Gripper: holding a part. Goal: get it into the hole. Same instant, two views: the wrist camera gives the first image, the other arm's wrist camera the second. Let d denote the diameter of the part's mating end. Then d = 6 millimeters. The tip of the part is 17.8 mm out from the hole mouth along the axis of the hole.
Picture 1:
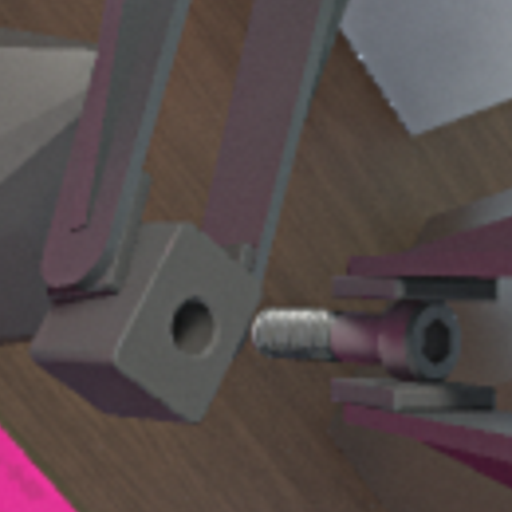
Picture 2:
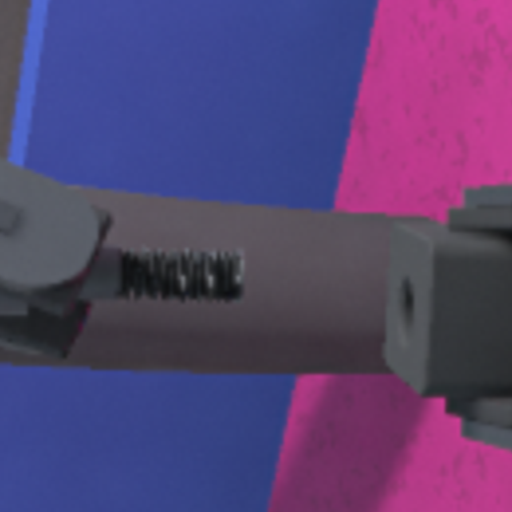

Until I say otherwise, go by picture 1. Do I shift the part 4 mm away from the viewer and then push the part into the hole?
Yes. It's already straight, so go ahead.
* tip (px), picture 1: (269, 332)
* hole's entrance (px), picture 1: (196, 328)
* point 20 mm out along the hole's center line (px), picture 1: (305, 333)
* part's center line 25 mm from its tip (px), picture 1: (427, 341)
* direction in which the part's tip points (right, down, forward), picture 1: [-0.75, -0.03, 0.67]
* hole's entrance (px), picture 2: (405, 313)
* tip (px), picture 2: (241, 277)
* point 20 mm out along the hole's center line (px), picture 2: (222, 309)
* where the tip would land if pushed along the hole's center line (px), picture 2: (403, 281)
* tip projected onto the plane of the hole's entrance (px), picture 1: (172, 327)

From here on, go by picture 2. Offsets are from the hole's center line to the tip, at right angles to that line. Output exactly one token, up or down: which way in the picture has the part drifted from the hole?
up

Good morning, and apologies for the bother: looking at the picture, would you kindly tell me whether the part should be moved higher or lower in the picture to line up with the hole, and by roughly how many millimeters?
Lower, by 4 mm
